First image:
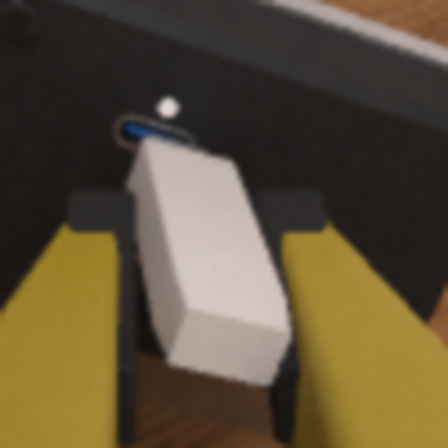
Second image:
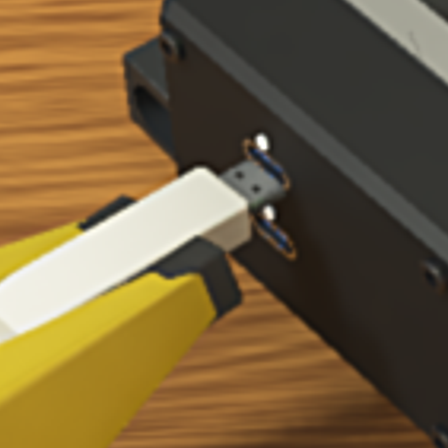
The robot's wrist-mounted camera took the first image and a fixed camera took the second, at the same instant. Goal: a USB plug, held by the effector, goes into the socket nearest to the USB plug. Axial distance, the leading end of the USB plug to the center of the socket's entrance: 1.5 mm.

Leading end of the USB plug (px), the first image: (173, 150)
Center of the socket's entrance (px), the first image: (154, 139)
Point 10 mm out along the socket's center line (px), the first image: (158, 177)
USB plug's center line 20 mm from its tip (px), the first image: (194, 224)
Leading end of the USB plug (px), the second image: (267, 177)
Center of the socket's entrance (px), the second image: (266, 164)
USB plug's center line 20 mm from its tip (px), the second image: (150, 245)
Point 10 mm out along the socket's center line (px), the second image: (207, 199)
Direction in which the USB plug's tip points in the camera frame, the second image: [0.72, -0.41, 0.56]
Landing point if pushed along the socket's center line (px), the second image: (276, 172)
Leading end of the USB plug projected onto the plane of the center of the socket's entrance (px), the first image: (172, 144)

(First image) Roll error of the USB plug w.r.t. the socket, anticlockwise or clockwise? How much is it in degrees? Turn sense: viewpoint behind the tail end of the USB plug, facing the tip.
Anticlockwise, 2 deg

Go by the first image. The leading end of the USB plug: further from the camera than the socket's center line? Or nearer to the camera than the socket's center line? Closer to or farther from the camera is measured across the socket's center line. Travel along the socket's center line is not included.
Further

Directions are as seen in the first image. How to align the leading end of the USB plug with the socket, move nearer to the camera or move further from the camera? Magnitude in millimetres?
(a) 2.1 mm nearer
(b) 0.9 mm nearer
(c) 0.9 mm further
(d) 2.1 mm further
b

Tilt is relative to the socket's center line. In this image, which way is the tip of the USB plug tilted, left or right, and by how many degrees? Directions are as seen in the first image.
Left, 4 degrees

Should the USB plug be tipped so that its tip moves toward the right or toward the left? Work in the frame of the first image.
Its tip should move toward the right.

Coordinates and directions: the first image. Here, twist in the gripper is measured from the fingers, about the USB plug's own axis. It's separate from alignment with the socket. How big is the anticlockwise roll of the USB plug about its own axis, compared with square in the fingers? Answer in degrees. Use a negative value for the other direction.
-18

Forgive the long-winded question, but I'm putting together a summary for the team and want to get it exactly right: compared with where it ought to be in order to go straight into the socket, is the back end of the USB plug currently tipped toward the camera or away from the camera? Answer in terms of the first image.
Toward

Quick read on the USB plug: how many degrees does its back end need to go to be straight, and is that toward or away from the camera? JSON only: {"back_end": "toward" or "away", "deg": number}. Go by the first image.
{"back_end": "away", "deg": 3}

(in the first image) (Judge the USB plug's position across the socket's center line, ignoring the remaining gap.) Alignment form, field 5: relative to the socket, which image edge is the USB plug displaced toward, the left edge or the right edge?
Right edge
